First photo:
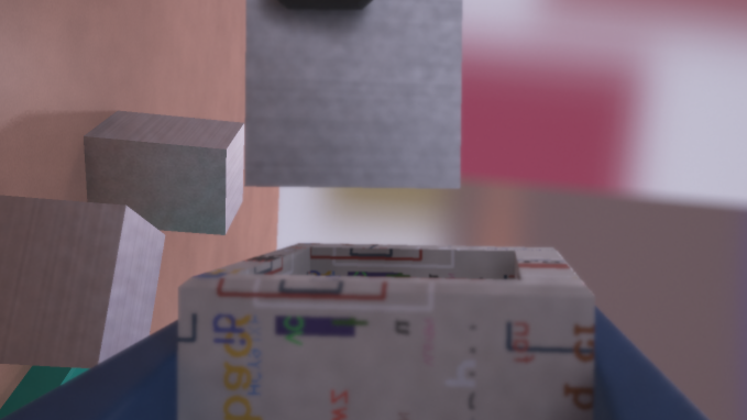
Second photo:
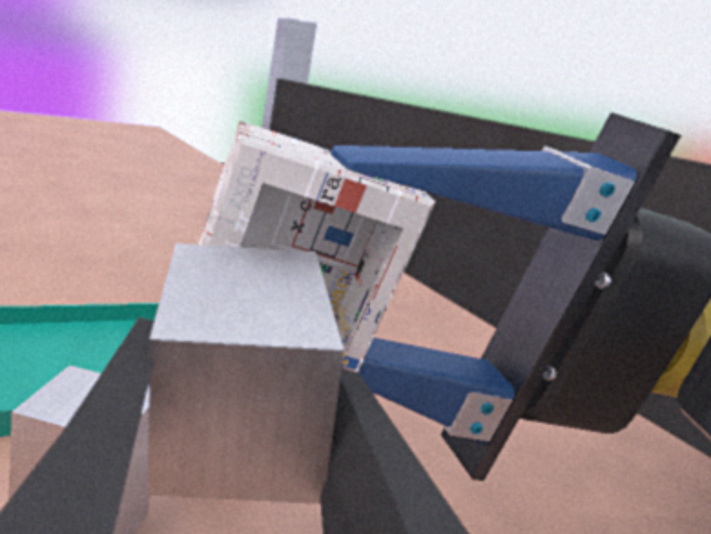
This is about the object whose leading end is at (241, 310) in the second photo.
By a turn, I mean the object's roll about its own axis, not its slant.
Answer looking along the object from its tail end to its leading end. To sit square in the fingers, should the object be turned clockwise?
Yes
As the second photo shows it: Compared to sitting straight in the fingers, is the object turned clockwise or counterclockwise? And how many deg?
12 deg counterclockwise
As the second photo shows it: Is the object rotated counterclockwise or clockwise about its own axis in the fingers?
Counterclockwise
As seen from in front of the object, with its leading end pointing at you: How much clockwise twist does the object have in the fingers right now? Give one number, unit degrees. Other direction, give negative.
12
